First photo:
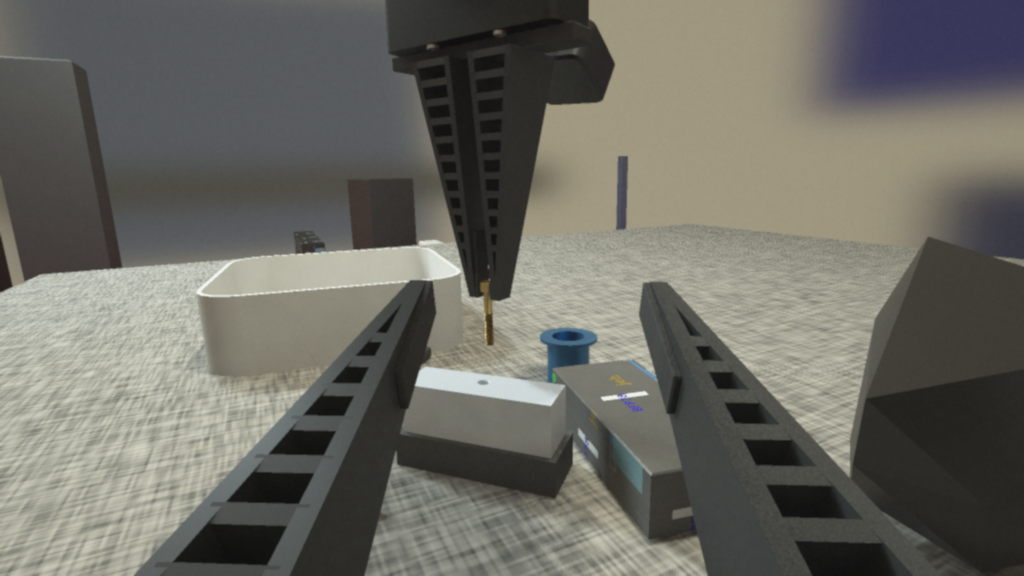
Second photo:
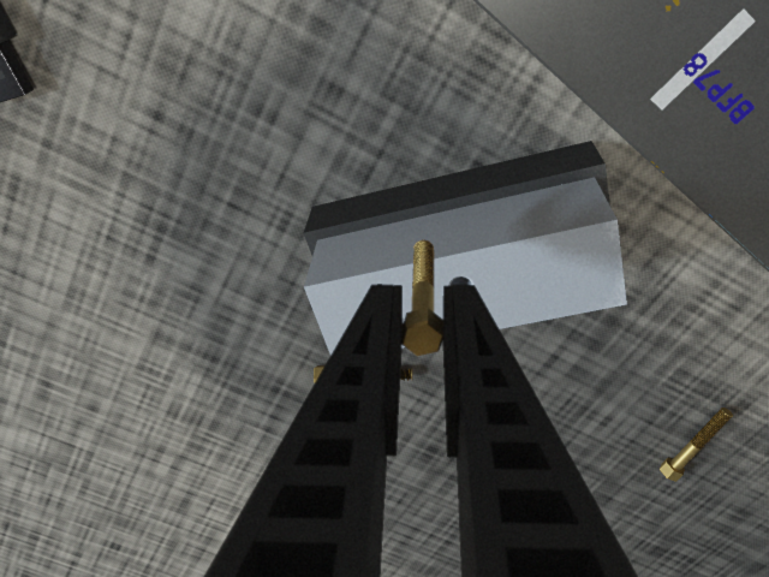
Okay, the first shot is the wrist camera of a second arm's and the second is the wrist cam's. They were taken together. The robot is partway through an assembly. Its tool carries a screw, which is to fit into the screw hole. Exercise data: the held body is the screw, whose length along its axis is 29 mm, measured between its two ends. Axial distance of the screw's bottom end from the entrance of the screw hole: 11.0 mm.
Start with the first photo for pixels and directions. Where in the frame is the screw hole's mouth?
(483, 382)

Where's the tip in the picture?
(489, 344)

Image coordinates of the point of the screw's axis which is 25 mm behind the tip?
(487, 291)

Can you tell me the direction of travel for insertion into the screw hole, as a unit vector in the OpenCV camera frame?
[0.02, 0.98, 0.22]

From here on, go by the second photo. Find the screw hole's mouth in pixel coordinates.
(461, 287)

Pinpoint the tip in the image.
(423, 248)

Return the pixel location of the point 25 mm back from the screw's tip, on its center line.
(422, 323)

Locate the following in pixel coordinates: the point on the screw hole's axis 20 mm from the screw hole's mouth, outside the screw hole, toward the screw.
(465, 341)

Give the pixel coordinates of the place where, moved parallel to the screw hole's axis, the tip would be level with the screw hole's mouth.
(424, 223)

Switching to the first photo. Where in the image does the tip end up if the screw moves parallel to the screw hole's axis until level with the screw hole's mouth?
(490, 367)

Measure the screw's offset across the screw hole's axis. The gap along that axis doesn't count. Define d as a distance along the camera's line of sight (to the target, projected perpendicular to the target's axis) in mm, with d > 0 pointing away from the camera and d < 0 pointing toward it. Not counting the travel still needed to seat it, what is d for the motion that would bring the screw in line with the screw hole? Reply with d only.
-17

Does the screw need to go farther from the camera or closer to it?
Closer to the camera, by 17 mm.

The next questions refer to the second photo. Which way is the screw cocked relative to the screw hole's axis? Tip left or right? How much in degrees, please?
0°
